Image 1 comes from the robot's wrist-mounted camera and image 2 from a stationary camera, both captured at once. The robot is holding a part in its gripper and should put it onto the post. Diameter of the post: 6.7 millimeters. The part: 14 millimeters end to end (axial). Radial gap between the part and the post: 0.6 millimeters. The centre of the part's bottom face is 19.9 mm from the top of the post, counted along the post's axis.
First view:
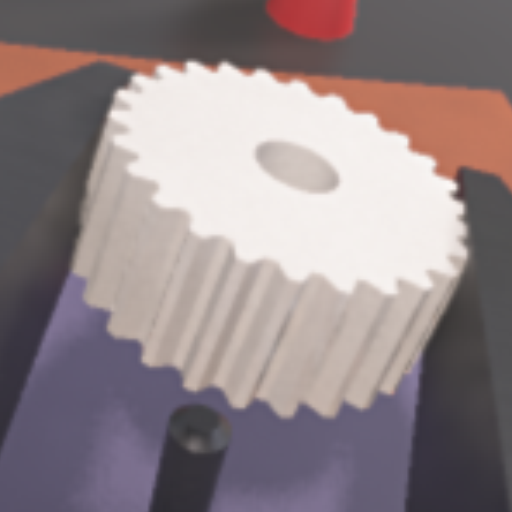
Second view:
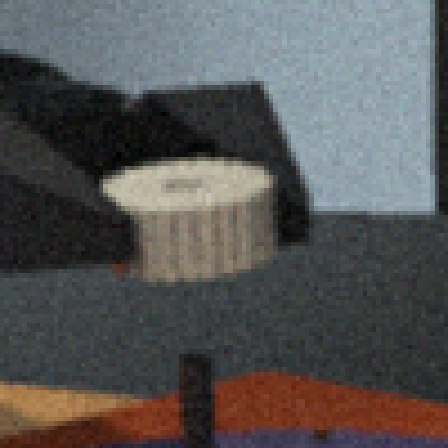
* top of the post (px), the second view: (196, 352)
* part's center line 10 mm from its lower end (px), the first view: (282, 200)
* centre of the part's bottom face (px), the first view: (247, 285)
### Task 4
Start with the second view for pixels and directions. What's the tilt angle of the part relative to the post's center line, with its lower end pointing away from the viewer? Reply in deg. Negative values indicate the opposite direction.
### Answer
8
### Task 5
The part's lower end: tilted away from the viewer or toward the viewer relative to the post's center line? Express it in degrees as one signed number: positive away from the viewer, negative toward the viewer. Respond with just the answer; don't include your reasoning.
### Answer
8
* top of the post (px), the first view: (202, 418)
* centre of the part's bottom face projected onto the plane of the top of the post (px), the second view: (192, 353)
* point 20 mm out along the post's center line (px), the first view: (238, 282)
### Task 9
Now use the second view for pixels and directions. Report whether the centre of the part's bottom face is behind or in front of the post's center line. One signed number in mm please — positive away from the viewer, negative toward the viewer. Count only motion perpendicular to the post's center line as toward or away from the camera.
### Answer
0
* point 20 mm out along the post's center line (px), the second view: (193, 251)
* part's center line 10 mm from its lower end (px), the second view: (186, 203)
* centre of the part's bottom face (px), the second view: (190, 252)
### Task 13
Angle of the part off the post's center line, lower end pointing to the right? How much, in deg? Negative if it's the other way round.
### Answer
3
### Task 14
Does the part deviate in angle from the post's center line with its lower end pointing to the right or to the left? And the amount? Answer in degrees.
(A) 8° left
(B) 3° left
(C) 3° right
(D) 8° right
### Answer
C
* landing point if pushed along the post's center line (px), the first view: (210, 420)
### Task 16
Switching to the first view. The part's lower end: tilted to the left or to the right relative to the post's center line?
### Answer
left
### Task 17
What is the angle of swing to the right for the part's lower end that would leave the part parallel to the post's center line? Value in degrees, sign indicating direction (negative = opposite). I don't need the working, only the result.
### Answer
6
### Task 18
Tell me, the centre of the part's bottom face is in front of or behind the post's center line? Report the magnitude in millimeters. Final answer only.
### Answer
0 mm
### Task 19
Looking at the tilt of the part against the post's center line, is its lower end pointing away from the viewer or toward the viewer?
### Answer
toward
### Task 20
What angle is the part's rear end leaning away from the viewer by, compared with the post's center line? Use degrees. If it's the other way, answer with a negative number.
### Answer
6
